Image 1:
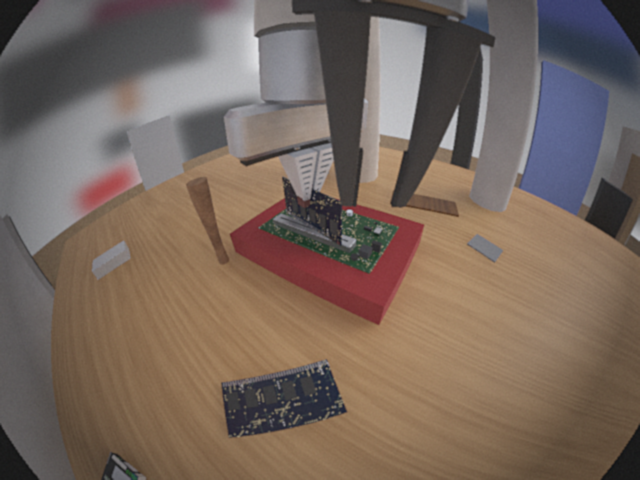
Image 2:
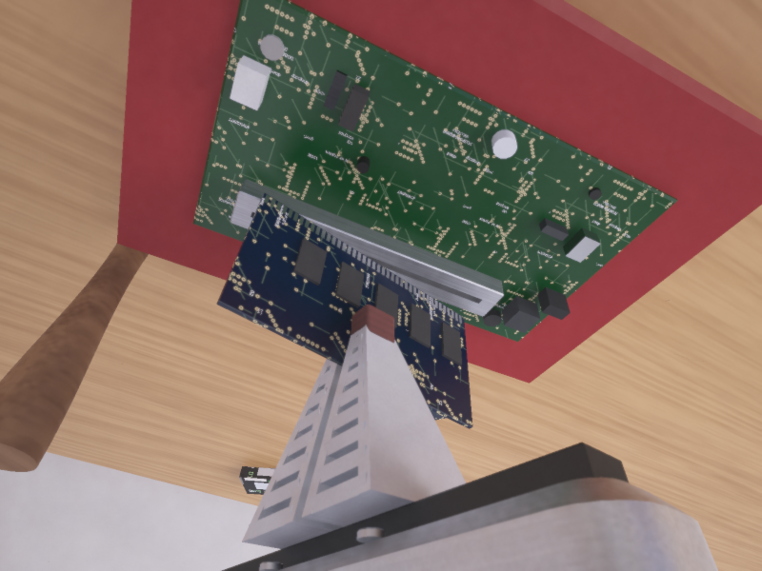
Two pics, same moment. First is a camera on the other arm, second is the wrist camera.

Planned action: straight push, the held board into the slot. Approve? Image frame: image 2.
Not yet. Twist the held board 14° counterclockwise, as seen from its back end. Then guide it straight in.
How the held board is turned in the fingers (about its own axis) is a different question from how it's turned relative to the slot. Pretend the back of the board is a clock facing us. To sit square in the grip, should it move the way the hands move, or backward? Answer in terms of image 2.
It should move the way the hands move, 2°.
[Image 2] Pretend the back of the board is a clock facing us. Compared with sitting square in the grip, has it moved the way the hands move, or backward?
It has moved backward, 2°.
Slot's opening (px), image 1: (311, 228)
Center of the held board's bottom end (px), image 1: (311, 227)
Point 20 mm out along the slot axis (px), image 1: (309, 211)
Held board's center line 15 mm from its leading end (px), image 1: (310, 214)
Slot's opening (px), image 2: (373, 261)
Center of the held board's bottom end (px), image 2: (373, 262)
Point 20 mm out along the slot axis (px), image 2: (368, 305)
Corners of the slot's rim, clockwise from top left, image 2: (256, 213), (479, 298), (475, 302), (254, 218)
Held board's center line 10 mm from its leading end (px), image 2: (371, 283)
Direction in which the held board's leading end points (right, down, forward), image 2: [0.06, -0.71, 0.71]
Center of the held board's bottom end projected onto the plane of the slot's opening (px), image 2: (373, 261)
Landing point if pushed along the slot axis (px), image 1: (311, 228)
